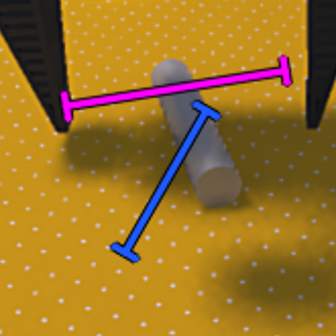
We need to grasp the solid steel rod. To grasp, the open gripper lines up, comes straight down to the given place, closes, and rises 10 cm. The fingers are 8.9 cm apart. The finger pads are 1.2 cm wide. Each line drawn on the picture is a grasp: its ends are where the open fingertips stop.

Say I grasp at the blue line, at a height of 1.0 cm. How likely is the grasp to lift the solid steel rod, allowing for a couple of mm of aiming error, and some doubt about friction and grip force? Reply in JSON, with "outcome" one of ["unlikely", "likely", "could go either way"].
{"outcome": "unlikely"}
